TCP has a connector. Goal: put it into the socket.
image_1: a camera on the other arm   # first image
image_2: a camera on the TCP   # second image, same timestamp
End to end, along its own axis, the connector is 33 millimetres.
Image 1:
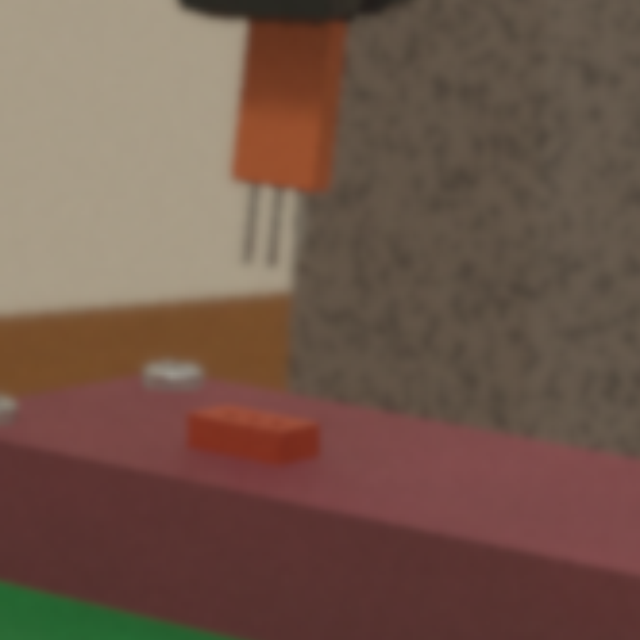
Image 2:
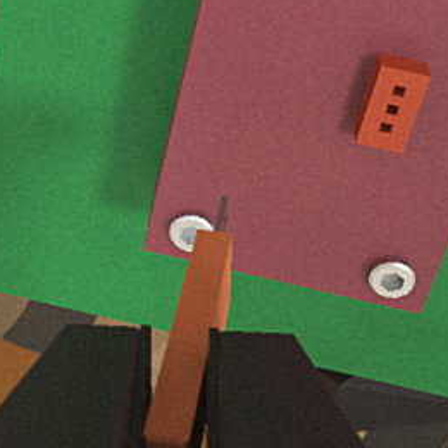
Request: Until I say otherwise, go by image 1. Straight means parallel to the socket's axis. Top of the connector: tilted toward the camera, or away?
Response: Away

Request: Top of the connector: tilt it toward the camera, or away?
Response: Toward

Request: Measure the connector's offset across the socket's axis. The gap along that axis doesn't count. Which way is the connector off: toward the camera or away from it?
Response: Away from the camera, 20 mm.

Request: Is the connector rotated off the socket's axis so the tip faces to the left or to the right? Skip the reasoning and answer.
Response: left

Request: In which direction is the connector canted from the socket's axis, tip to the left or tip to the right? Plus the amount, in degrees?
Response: left, 4.0°

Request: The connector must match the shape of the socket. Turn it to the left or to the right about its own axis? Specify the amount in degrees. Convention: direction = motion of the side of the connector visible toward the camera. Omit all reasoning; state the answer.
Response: left, 11.2°

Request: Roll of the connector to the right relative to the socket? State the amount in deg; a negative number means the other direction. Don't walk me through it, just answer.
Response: 11.2
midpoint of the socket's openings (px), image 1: [253, 418]
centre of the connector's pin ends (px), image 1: [270, 267]
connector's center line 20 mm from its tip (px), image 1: [293, 55]
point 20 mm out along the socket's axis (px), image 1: [262, 193]
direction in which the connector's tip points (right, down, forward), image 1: [-0.11, 0.99, 0.05]
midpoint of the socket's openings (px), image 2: [392, 110]
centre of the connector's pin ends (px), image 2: [224, 218]
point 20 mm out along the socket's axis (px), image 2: [415, 225]
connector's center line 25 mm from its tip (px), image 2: [184, 396]
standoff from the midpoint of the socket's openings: 0.010 m
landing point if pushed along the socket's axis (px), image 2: [229, 162]
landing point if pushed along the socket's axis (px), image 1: [266, 376]
